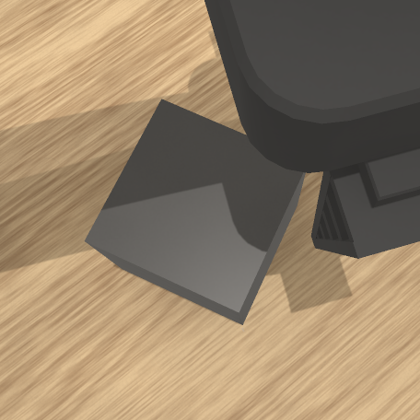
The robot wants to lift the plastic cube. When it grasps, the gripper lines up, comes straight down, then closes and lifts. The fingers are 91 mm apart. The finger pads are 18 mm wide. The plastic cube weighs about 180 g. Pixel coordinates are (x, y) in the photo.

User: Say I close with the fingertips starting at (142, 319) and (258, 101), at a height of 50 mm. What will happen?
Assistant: It's held firmly, and lifts cleanly.
